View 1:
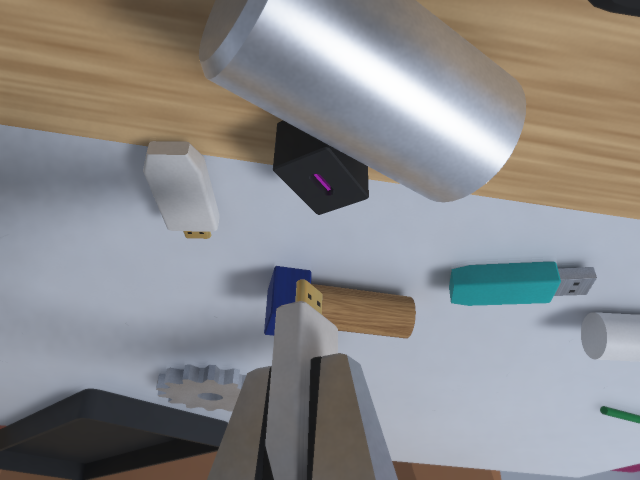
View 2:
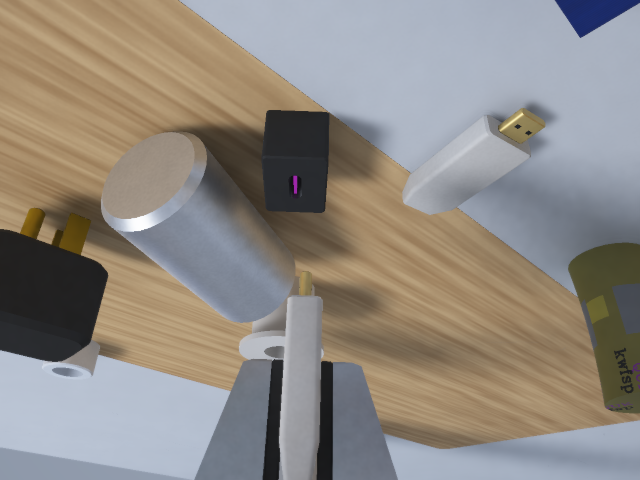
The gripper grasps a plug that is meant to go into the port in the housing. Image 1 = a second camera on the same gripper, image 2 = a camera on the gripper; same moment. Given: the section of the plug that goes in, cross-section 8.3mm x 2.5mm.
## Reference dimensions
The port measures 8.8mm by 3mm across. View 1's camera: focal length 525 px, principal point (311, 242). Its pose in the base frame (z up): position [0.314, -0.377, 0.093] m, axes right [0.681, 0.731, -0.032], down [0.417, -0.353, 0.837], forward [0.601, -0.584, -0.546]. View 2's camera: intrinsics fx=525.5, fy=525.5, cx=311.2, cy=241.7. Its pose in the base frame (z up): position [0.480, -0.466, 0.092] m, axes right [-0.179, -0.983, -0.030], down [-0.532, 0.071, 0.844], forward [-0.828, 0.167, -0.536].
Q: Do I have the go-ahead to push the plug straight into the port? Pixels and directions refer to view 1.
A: Not yet. Move the plug 2.0 mm right and 3.2 mm toward the camera. Then guide it straight in.

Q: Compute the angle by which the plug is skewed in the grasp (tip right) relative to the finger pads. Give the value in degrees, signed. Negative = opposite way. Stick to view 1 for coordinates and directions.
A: 0
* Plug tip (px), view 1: (309, 287)
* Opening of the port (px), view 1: (322, 184)
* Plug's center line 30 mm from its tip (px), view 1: (303, 432)
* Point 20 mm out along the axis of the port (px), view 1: (320, 257)
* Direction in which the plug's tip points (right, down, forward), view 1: [0.04, -0.83, 0.55]
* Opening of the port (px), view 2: (295, 187)
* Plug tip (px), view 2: (305, 280)
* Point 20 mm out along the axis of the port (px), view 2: (290, 260)
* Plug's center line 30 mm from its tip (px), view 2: (299, 429)
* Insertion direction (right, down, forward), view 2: [0.03, -0.84, 0.54]
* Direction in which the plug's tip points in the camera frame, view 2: [0.03, -0.85, 0.53]
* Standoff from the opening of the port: 25.6 mm
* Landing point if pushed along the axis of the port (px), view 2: (309, 183)
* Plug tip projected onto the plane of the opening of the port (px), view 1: (313, 193)

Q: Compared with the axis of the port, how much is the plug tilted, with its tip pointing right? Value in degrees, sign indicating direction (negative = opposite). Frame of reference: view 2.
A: 0

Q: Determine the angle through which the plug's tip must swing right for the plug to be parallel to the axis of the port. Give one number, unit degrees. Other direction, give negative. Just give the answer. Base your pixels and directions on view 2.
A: 0

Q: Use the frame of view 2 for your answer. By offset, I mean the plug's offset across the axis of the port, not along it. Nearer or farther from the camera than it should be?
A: nearer

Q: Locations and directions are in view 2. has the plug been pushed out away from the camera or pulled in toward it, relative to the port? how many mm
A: pulled in toward the camera, 1.7 mm
